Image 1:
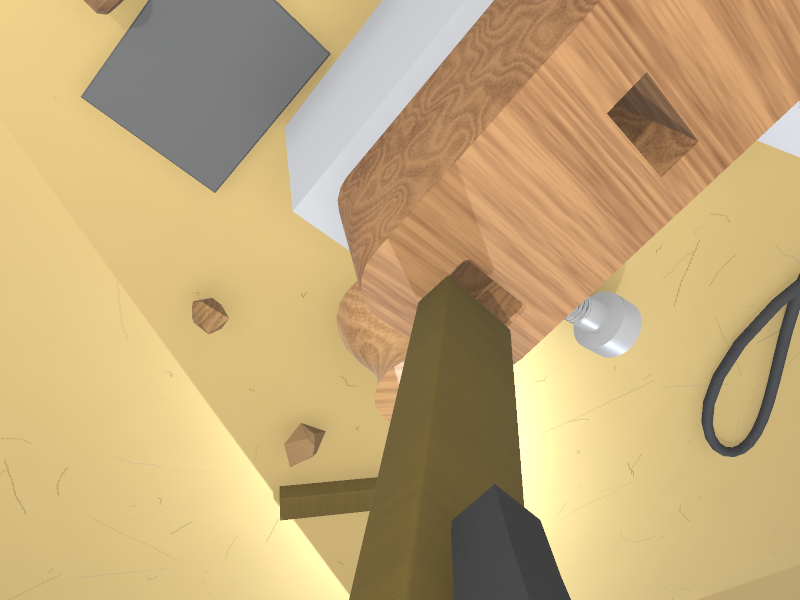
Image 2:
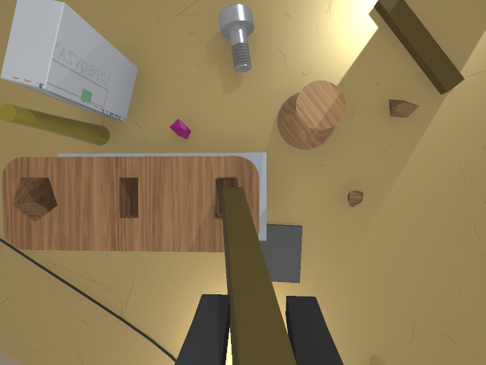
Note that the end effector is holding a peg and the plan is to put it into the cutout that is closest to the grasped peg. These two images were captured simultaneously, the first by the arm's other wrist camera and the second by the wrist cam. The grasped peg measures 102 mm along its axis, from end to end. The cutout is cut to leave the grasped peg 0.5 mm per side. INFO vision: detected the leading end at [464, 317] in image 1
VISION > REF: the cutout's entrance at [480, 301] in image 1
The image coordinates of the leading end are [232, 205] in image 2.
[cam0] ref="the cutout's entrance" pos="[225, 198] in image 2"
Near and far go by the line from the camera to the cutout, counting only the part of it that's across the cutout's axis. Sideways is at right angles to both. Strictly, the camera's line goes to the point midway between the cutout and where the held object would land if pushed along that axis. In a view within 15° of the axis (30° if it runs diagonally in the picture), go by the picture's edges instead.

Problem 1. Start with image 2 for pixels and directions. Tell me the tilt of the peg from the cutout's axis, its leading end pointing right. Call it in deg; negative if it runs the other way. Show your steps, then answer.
Leading end at [232, 205]
50 mm back along its center line: [245, 280]
If it were straight, that would be at [216, 228]
The difference has a component of 27.9 px right
At about 3.64 px/mm, that's 27.9 / 3.64 = 7.7 mm
Its tail end leans asin(7.7 / 50) = 9° that way, so its leading end points left
So: -9
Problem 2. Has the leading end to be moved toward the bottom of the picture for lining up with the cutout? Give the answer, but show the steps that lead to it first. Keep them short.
Leading end at [232, 205], cutout at [225, 198]
Gap along the axis ≈ 4.4 mm
Pushed straight in, it lands at [233, 204]
Its miss has a component of 6.7 px toward the bottom of the picture
Scale that way ≈ 2.1 px/mm
Offset = 6.7 / 2.1 = 3.2 mm
So: No
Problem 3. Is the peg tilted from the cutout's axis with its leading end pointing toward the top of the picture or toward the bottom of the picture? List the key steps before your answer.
Leading end at [232, 205]
50 mm back along its center line: [245, 280]
If it were straight, that would be at [216, 228]
The difference has a component of 54.7 px toward the bottom of the picture
At about 3.64 px/mm, that's 54.7 / 3.64 = 15.0 mm
Its tail end leans asin(15.0 / 50) = 17° that way, so its leading end points toward the top of the picture
So: Up
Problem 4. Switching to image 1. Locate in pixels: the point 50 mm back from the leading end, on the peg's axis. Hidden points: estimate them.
[451, 504]
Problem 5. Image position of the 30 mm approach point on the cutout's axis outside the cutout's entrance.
[535, 394]
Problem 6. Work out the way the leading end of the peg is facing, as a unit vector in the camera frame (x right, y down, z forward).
[0.13, -0.45, 0.88]
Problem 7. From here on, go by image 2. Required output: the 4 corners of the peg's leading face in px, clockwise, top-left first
[221, 187], [243, 187], [243, 223], [222, 224]
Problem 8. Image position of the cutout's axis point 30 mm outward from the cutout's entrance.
[216, 205]
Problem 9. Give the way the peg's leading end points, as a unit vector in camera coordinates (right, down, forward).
[-0.11, -0.32, 0.94]
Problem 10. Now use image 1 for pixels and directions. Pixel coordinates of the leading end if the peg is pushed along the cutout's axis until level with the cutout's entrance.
[458, 306]
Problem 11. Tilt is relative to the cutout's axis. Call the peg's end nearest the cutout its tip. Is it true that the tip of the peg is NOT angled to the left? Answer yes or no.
yes
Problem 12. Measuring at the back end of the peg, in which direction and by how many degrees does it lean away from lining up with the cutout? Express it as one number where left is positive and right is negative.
+14°
